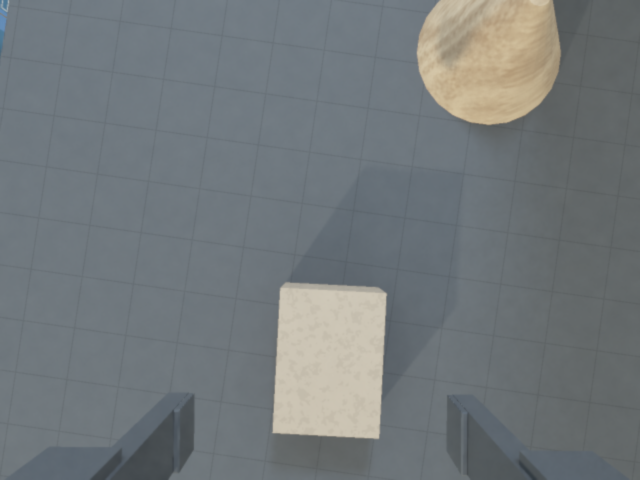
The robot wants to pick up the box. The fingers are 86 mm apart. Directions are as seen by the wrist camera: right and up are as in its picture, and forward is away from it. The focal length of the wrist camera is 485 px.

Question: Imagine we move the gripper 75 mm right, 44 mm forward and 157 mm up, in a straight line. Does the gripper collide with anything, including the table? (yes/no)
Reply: no

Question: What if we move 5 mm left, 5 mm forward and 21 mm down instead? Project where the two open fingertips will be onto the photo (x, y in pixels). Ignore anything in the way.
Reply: (183, 475) and (428, 477)

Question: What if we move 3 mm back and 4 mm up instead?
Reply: (192, 412) and (448, 414)

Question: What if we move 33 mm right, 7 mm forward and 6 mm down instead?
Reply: (291, 429) and (533, 431)

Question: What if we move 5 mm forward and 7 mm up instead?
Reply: (198, 395) and (442, 397)
